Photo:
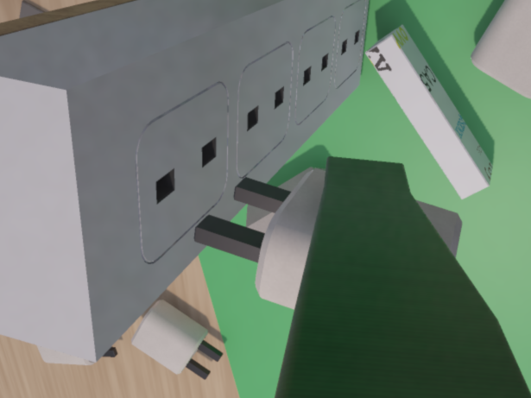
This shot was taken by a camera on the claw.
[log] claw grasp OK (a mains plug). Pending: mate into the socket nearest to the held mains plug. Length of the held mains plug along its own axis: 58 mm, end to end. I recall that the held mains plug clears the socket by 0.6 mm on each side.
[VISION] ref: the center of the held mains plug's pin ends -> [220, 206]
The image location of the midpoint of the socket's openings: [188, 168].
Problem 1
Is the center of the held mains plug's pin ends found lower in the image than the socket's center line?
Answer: Yes
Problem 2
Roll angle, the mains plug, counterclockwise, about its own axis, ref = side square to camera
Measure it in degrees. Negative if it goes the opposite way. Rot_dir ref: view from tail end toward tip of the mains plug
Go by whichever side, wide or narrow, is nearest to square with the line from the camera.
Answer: 34
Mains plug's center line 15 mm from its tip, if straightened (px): [277, 219]
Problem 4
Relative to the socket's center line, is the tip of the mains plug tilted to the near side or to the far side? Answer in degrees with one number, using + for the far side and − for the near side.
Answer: -4
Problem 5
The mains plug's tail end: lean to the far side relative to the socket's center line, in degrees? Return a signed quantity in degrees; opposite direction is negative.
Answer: 4
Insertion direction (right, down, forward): [-0.96, -0.21, 0.18]
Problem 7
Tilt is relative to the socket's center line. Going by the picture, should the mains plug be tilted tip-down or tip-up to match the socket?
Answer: tip-down
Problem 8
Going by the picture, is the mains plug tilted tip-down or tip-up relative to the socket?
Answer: tip-up
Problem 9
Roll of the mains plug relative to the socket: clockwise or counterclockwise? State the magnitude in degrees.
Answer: 0 degrees
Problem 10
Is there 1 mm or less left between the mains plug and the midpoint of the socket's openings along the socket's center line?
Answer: No
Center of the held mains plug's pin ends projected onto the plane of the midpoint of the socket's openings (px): [183, 197]
